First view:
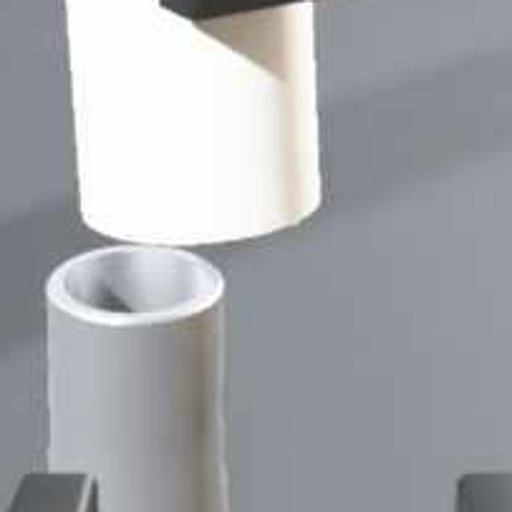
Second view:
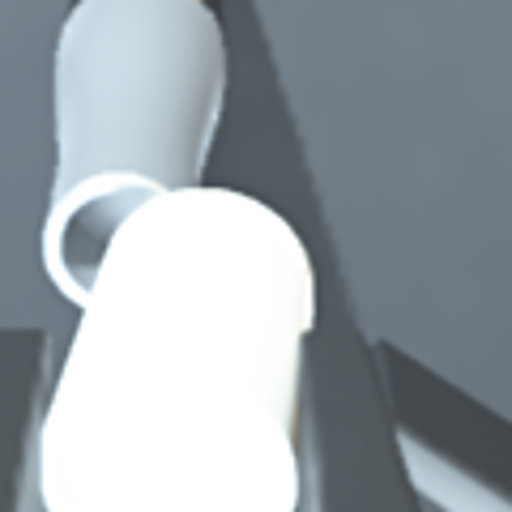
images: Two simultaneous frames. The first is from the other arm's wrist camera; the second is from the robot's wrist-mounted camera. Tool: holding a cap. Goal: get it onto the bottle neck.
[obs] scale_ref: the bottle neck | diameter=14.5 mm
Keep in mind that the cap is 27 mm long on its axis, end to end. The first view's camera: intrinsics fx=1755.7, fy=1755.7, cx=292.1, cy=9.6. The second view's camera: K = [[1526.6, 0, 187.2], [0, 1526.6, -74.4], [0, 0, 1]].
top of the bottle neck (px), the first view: (135, 280)
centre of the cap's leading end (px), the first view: (201, 207)
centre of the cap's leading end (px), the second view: (208, 284)
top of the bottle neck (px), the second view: (120, 247)
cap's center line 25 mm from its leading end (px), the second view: (169, 457)
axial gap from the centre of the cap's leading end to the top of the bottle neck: 9 mm
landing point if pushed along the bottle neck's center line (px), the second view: (208, 235)
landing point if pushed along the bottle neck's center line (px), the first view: (201, 315)

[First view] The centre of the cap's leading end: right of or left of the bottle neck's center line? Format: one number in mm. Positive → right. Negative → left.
5

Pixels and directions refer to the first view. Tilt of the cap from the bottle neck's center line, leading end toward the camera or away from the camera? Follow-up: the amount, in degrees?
toward, 6°

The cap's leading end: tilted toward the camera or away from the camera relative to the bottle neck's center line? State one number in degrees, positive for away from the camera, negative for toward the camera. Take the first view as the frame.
-6

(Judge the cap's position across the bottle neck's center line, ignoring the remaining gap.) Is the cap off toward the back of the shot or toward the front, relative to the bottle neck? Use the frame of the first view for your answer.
Toward the front

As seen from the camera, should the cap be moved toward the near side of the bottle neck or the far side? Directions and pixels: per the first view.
far

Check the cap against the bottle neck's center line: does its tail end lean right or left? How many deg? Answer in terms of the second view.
left, 7°

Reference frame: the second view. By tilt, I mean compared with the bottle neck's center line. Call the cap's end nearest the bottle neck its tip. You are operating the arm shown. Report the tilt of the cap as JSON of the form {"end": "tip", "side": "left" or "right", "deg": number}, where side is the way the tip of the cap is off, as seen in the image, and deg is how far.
{"end": "tip", "side": "right", "deg": 7}
